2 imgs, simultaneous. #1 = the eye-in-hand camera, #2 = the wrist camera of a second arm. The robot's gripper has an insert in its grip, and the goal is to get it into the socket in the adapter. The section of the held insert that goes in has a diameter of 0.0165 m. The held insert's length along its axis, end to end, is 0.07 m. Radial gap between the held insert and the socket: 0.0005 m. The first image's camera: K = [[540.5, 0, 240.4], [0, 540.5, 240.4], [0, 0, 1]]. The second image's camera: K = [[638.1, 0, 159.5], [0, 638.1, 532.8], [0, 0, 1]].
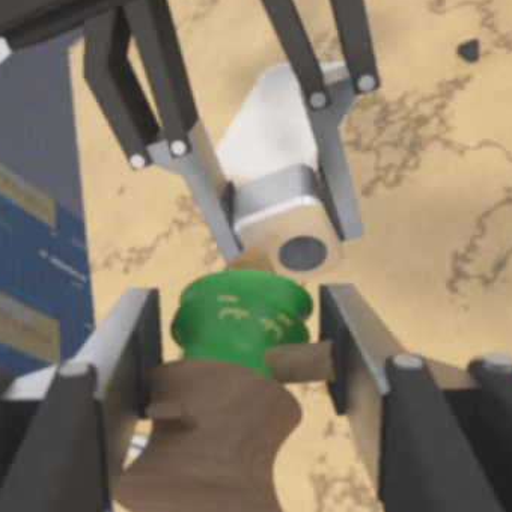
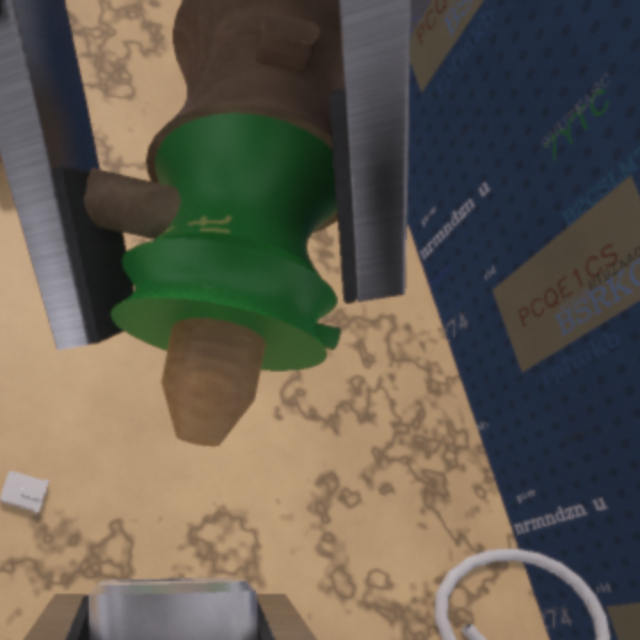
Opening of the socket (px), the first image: (302, 254)
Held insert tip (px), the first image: (255, 256)
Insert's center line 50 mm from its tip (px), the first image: (218, 417)
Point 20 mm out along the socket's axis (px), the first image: (309, 296)
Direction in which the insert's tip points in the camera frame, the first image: [0.18, -0.71, 0.68]
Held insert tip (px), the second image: (197, 440)
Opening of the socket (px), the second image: (155, 580)
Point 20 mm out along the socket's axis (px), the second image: (153, 487)
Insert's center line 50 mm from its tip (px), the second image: (253, 163)
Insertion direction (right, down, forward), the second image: [0.02, 1.00, -0.04]
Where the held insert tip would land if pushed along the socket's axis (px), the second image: (201, 584)
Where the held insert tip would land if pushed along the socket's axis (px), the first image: (252, 203)
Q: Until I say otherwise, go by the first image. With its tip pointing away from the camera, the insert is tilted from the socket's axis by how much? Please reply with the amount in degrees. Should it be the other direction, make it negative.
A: -3
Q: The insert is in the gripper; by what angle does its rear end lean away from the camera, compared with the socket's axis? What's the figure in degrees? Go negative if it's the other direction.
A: 3
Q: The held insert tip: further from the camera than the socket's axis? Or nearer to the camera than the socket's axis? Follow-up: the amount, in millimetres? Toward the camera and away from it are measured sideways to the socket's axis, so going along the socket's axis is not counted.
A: Nearer, 25 mm
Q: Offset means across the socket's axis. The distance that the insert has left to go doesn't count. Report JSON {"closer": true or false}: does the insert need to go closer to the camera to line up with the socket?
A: {"closer": false}
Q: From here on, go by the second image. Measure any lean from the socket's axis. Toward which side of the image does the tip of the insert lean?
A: Left
